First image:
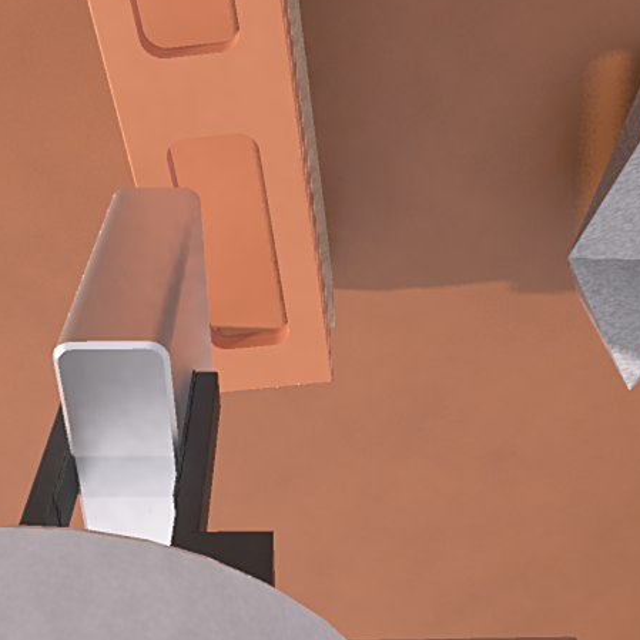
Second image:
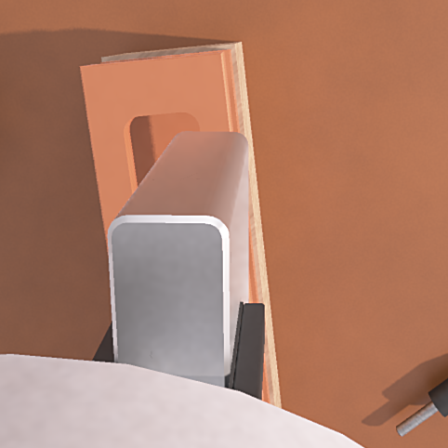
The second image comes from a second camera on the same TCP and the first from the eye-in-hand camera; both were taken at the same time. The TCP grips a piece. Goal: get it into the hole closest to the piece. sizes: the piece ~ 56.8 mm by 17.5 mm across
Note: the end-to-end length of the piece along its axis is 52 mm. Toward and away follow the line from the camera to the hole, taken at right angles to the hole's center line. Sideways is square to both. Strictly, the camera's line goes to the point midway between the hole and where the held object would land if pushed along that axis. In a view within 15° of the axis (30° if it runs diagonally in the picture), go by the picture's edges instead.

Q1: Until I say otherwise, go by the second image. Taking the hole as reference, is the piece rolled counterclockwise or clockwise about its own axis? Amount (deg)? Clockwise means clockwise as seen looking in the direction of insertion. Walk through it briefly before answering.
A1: Across its leading end, its midline runs from (179, 246) to (245, 246)
Matched to the hole, that would run from (179, 249) to (245, 243)
So it's rolled about 6° clockwise
So: 6 degrees clockwise
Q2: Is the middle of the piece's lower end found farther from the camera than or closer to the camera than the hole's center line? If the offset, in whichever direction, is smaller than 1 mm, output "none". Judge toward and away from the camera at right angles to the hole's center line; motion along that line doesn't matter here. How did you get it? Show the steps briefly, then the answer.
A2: The second image: leading end at (212, 246), hole at (173, 222)
The first image: leading end at (167, 304), hole at (231, 250)
Let g be the gap along the axis, d the offset away from the second image's camera, and s the offset to the right in the second image
s ≈ 11.4 mm
In the second image it looks 0.6 mm out along the axis: 0.37 g + 0.93 d - 0.09 s = 0.6
In the first image it looks 12.7 mm out along the axis: 0.57 g - 0.79 d - 0.23 s = 12.7
Solving: g = 18.9 mm, d = -5.8 mm
So: Closer
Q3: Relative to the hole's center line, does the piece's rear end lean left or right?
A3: Right
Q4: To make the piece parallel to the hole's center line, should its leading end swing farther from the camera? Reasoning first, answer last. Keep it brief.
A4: If it were straight, the piece would be seen about 22° from end-on
It's seen about 26° from end-on
Its rear end leans 26 - 22 = 4° farther from the camera, so its leading end points closer to the camera
So: Yes
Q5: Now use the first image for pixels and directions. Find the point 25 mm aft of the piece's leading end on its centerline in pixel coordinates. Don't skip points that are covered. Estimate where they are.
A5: (151, 378)
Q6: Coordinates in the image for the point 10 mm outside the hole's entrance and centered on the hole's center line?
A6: (229, 275)
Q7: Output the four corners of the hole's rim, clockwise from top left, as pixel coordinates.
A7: (162, 141), (256, 131), (291, 343), (211, 351)
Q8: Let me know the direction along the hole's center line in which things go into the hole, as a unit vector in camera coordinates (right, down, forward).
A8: [-0.02, -0.56, 0.83]
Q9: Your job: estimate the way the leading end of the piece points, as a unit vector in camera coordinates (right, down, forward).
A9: [-0.02, -0.51, 0.86]
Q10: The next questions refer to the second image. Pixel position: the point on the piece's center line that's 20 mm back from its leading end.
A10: (200, 288)
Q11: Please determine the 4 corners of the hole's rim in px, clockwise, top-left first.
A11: (121, 117), (197, 110), (223, 321), (151, 328)
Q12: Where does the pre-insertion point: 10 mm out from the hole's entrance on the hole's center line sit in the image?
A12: (166, 235)
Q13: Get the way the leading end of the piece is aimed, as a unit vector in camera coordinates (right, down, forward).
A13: [0.00, -0.21, 0.98]
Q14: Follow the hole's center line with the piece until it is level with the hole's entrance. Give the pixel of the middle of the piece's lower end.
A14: (220, 220)
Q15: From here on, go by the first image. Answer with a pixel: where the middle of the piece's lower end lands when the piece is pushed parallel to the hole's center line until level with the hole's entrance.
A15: (176, 253)
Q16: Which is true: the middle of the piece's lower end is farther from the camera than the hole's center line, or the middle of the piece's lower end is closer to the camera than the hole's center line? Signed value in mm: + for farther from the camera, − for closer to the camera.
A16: 3.0
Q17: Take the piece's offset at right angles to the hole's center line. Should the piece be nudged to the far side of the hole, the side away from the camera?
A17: No
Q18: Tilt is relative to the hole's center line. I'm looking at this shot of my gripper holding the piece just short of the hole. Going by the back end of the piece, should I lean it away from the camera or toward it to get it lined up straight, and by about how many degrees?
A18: Away from the camera, 4°
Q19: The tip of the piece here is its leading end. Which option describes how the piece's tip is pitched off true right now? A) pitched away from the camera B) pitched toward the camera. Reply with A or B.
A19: A
